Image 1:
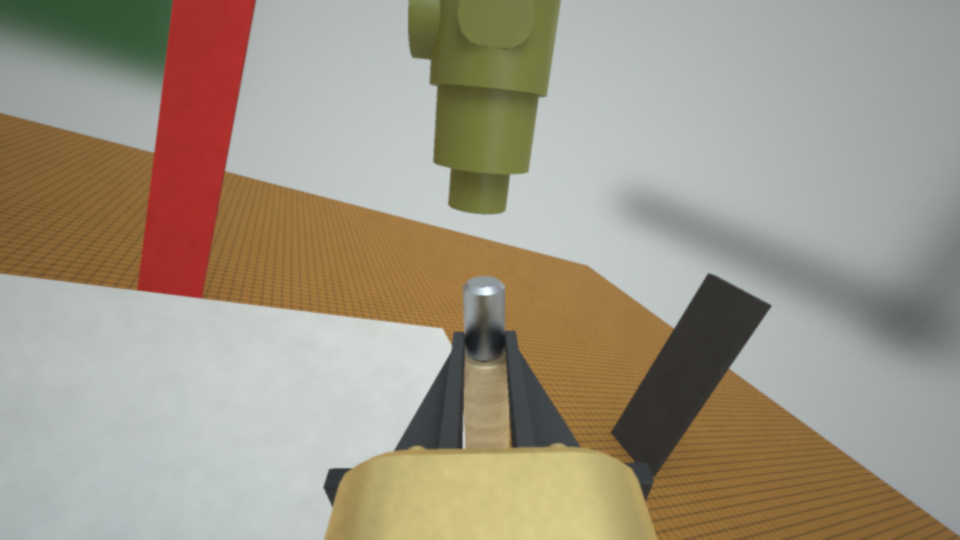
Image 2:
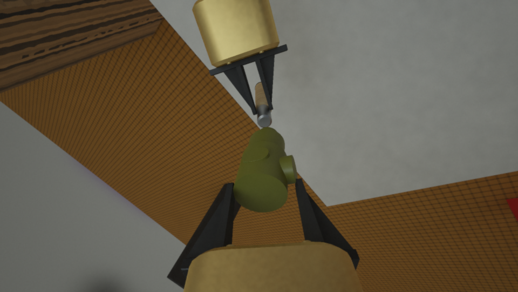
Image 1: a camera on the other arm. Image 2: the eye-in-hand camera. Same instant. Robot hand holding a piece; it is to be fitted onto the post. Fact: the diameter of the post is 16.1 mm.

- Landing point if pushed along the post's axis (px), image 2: (266, 122)
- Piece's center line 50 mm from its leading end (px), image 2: (263, 169)
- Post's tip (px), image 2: (264, 122)
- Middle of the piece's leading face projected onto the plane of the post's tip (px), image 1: (478, 280)
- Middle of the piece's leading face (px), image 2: (267, 136)
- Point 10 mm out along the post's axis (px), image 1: (482, 256)
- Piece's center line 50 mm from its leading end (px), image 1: (492, 49)
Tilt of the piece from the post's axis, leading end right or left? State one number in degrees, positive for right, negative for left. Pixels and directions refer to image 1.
-7
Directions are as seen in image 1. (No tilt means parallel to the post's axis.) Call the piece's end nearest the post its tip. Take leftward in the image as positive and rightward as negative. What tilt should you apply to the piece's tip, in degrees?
-7°
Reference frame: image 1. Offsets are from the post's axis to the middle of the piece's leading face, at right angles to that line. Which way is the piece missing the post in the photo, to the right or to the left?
It's missing it to the left.
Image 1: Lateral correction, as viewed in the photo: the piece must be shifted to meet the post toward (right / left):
Right
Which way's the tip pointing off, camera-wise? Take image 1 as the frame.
Away from the camera.
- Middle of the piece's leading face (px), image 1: (477, 207)
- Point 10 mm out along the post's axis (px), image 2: (265, 126)
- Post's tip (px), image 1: (483, 281)
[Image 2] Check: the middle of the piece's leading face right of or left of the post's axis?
Right
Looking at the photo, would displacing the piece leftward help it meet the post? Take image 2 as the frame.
Yes
